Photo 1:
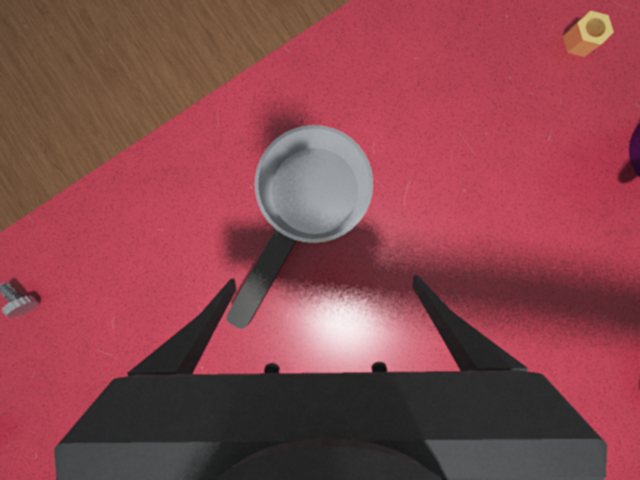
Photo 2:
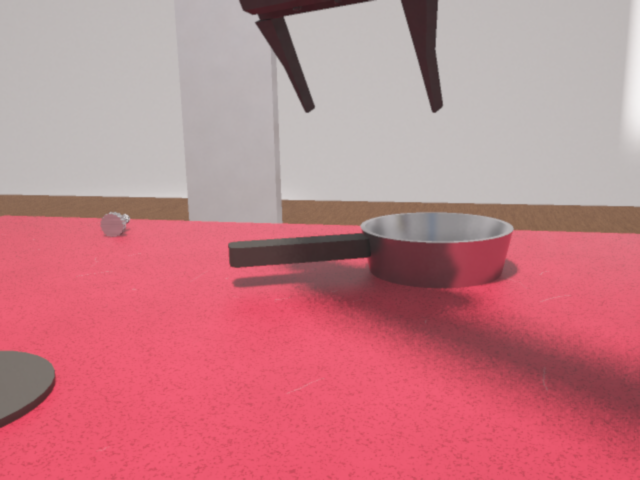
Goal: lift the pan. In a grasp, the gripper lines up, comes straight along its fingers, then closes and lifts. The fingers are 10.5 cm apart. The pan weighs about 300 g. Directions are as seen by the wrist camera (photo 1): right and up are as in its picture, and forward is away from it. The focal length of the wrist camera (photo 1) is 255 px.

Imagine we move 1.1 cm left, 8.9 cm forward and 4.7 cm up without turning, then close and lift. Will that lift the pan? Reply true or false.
false

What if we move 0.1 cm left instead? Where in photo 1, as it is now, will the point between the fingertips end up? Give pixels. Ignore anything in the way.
[322, 282]

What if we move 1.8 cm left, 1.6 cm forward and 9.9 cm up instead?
[296, 126]
